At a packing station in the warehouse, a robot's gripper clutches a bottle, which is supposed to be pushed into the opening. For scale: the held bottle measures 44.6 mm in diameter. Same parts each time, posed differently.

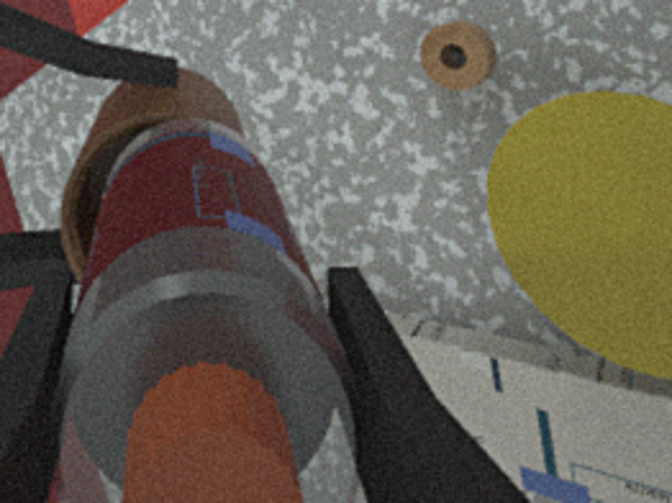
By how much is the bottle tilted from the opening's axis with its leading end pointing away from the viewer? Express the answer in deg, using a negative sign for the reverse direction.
0
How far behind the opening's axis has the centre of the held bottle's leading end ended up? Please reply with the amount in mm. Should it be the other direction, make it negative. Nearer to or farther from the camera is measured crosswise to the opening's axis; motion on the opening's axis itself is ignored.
-4
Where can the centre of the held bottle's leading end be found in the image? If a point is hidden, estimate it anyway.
(189, 204)

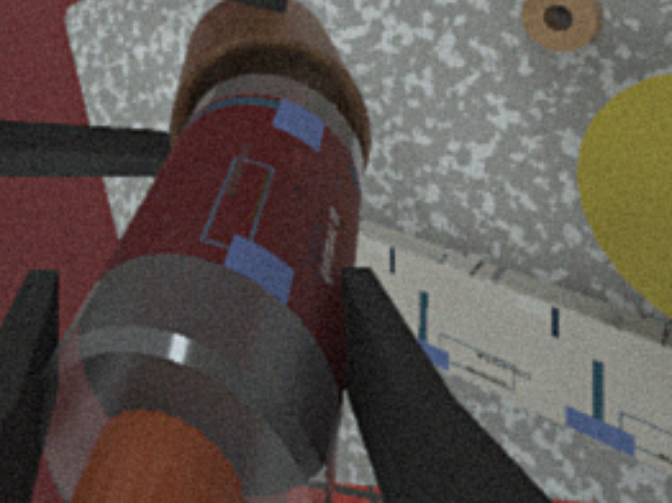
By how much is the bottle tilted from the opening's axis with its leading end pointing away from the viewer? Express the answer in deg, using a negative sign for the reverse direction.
-7
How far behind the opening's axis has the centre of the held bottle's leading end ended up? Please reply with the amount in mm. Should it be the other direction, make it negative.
1
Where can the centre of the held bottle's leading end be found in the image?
(273, 152)

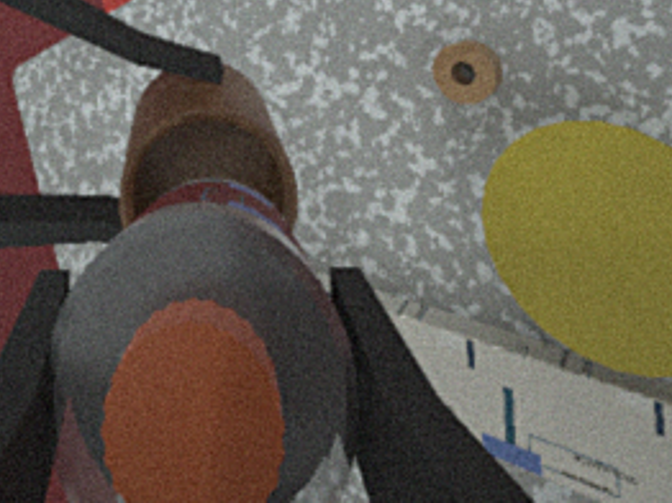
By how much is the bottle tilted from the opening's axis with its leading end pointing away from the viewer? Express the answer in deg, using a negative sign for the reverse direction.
20
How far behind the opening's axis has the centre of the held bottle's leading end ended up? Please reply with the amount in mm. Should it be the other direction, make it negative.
5
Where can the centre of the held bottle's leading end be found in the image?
(214, 274)
